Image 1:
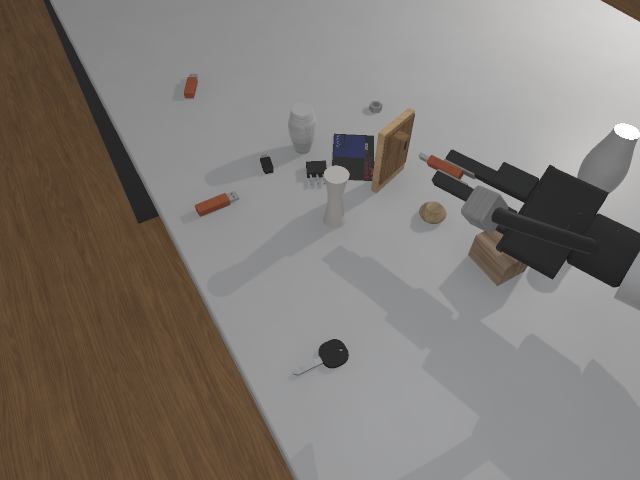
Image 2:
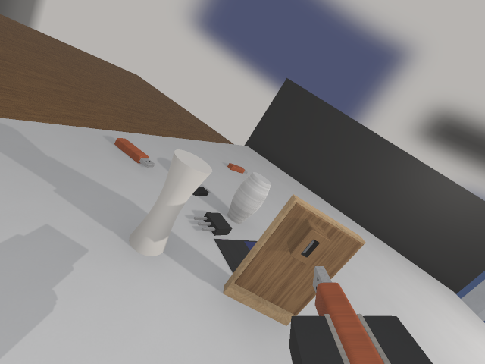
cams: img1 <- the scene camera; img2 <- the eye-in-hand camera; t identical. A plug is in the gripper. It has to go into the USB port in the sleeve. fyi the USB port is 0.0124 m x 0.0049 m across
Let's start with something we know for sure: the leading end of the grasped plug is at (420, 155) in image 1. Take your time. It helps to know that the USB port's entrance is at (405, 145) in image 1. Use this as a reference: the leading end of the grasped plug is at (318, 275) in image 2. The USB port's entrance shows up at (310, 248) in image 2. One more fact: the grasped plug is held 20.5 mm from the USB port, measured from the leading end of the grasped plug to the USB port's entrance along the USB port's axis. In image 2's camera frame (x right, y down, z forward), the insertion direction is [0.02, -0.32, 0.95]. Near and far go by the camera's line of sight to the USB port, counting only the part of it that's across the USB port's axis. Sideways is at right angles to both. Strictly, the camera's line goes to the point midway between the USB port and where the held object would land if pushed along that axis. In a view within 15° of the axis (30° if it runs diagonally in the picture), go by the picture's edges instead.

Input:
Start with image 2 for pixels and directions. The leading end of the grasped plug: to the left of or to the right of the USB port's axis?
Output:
Left
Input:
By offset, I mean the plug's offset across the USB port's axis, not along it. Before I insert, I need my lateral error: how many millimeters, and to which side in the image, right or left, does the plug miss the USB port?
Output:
1.8 mm, left
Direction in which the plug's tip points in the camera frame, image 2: [-0.02, -0.31, 0.95]
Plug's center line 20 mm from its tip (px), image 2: (333, 309)
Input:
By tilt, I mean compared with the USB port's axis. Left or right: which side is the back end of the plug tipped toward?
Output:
Right
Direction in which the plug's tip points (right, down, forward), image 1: [-0.78, -0.49, 0.39]
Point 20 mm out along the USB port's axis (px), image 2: (320, 272)
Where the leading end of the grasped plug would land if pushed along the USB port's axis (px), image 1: (404, 147)
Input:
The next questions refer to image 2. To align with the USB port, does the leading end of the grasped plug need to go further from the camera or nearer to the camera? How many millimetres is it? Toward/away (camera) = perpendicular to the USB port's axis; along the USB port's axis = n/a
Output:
Nearer, 1.2 mm
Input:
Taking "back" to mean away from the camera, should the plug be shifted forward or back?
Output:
forward
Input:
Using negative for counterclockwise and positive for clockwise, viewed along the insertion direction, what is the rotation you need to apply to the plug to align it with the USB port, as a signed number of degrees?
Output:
+32°
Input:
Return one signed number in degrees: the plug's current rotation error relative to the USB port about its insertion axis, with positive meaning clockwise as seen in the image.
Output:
-32
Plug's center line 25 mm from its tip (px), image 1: (440, 165)
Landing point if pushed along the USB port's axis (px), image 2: (308, 251)
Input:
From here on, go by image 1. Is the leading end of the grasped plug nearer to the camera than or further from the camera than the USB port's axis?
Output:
Further
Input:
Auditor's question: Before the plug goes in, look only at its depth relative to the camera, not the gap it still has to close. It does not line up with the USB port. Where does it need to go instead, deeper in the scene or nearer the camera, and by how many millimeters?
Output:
Nearer the camera, 1.5 mm
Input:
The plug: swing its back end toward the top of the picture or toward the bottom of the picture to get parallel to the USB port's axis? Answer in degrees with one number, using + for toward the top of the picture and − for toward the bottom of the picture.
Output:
-2
